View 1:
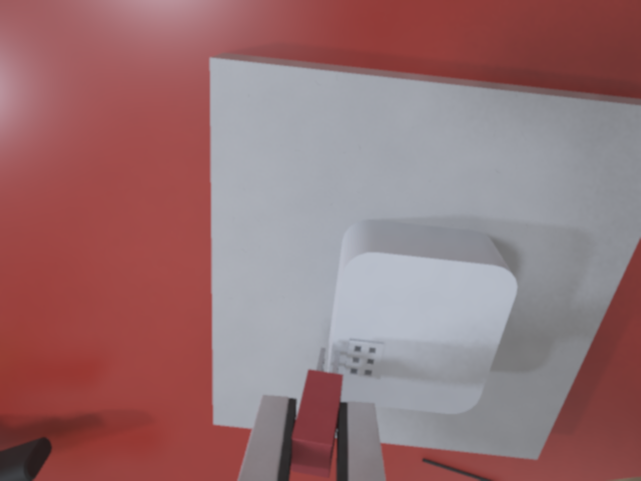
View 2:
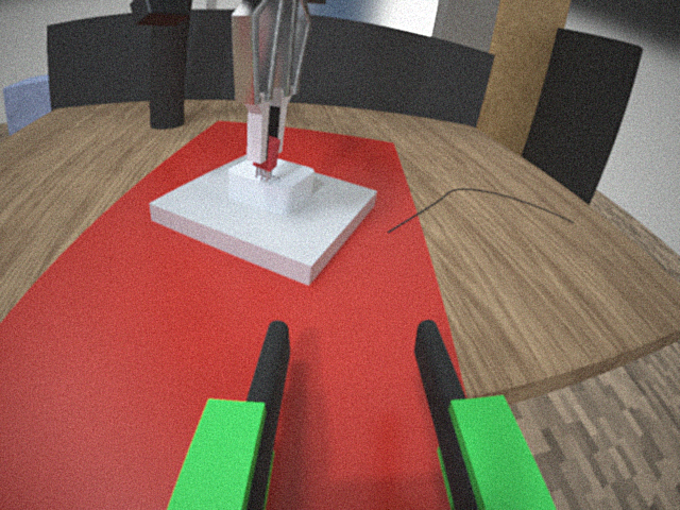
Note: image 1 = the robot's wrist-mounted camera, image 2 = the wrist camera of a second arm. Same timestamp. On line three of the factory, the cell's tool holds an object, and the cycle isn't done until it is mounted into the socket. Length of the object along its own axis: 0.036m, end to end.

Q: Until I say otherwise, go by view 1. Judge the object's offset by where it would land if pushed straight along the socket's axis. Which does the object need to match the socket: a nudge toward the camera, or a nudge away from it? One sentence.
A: It needs a nudge away from the camera.

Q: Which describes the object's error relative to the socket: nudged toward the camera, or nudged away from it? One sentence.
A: It's nudged toward the camera.

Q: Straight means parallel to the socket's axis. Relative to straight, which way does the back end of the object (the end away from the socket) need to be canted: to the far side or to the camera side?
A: Camera side

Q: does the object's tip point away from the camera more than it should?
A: no

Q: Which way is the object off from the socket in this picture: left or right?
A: left

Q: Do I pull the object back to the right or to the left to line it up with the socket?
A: right

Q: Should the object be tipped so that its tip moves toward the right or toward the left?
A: Its tip should move toward the left.

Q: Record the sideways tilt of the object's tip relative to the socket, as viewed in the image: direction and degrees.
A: Right, 7°

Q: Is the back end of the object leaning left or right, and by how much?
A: Left, 7°
